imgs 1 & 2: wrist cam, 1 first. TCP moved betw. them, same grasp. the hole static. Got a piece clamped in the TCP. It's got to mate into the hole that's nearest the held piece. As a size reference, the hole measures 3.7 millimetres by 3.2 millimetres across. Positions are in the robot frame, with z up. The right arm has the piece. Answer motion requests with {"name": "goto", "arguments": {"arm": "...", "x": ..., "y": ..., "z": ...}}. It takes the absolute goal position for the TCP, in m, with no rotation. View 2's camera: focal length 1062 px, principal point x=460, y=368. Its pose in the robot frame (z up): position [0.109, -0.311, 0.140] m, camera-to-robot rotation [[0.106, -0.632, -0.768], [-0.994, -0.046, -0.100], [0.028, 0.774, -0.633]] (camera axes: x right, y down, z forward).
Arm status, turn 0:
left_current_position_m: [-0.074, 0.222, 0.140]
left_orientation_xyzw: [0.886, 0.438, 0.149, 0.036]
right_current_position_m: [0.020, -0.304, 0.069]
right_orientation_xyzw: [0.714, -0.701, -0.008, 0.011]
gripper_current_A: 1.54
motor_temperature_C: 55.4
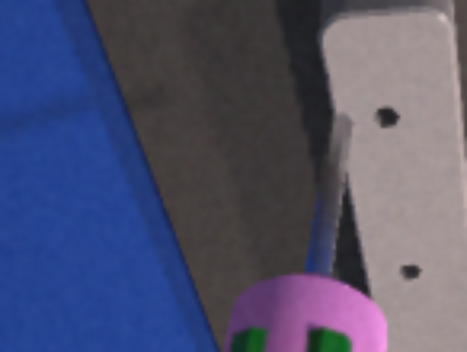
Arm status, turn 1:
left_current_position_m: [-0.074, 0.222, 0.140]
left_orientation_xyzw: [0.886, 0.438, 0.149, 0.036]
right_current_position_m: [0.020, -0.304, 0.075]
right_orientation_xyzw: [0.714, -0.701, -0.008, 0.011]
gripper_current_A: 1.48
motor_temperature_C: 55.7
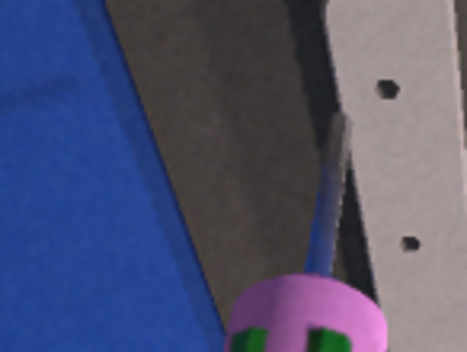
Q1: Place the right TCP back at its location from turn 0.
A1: {"name": "goto", "arguments": {"arm": "right", "x": 0.020, "y": -0.304, "z": 0.069}}
